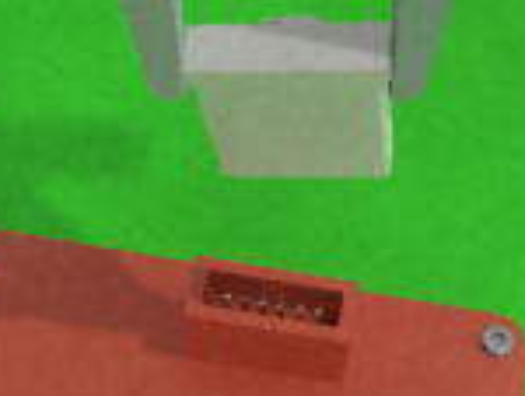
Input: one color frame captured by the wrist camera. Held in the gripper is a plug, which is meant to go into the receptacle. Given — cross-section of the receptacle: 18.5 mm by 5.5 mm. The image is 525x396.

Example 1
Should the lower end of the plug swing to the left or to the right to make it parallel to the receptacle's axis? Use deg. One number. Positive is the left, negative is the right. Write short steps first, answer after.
Lower end at [307, 158]
10 mm back along its center line: [294, 91]
If it were straight, that would be at [313, 92]
The difference has a component of 19.9 px to the left
At about 10.22 px/mm, that's 19.9 / 10.22 = 1.9 mm
Its top leans asin(1.9 / 10) = 11° that way, so its lower end points to the right
Answer: 11

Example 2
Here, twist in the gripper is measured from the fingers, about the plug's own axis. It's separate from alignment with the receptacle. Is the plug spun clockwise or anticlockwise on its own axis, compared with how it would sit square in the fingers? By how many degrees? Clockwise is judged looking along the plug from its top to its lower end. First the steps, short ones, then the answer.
Across its lower end, its midline runs from [224, 158] to [391, 158]
Square in the fingers, that would run from [224, 166] to [391, 150]
So it's rolled about 7° clockwise
Answer: 7 degrees clockwise

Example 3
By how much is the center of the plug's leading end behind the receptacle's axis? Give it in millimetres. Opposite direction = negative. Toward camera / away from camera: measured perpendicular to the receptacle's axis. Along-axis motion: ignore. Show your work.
Lower end at [307, 158], receptacle at [272, 298]
Gap along the axis ≈ 29.7 mm
Pushed straight in, it lands at [291, 301]
Its miss has a component of 1.8 px toward the viewer
Scale that way ≈ 6.64 px/mm
Offset = 1.8 / 6.64 = 0.3 mm
Answer: -0.3

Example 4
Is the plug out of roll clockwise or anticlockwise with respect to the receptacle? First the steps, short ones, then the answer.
Across its lower end, its midline runs from [224, 158] to [391, 158]
Matched to the receptacle, that would run from [225, 155] to [390, 161]
So it's rolled about 3° anticlockwise
Answer: anticlockwise

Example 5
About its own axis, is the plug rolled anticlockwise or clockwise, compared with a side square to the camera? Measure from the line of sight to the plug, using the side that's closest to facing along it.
clockwise
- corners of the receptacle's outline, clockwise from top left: [208, 268], [344, 292], [338, 328], [200, 304]
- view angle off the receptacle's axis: 30 degrees
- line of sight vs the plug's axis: 39 degrees
